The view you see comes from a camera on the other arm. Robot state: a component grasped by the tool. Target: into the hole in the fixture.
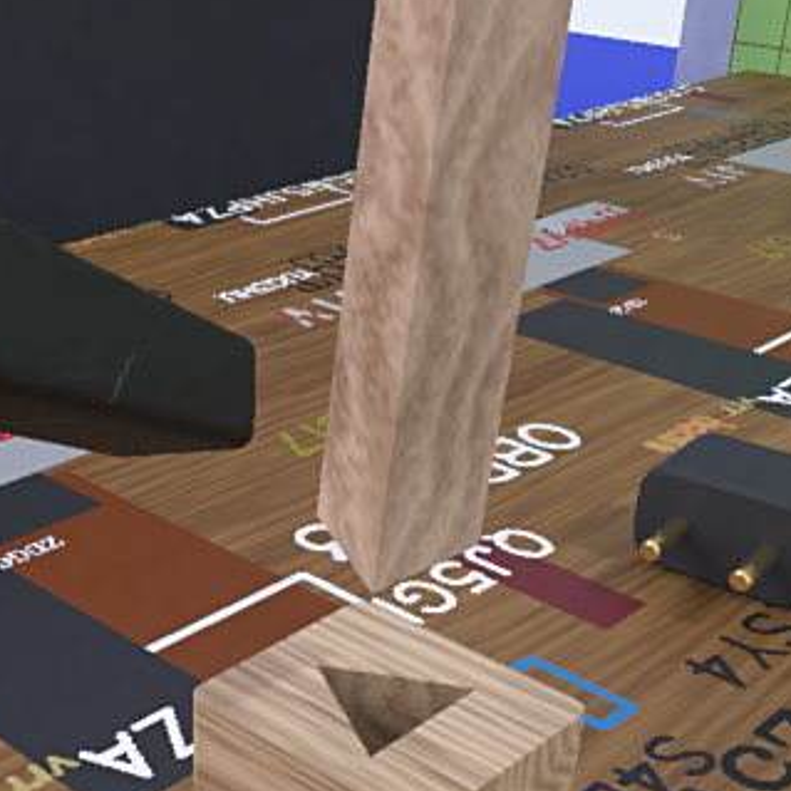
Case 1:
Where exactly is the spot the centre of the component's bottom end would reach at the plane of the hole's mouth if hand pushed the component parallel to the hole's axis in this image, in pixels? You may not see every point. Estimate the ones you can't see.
(378,694)

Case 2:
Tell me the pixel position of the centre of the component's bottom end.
(388,556)

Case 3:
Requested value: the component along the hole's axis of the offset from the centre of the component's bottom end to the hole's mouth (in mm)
19

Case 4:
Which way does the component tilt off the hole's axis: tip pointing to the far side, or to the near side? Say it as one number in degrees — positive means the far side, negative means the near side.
-2

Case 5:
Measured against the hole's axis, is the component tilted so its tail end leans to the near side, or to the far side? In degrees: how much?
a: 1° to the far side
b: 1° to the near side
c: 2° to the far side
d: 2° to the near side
c

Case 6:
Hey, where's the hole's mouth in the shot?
(387,699)

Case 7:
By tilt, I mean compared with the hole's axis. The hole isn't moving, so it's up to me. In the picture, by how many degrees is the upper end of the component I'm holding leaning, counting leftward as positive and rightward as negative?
-4°

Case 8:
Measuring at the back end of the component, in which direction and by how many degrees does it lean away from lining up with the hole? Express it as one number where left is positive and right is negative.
-4°

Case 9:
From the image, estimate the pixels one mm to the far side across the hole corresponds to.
4.8

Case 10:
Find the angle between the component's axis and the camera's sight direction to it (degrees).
63

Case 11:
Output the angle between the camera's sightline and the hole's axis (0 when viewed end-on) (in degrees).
56

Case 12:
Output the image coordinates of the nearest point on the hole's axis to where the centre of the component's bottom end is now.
(398,560)

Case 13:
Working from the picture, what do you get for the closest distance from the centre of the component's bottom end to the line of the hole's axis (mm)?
1
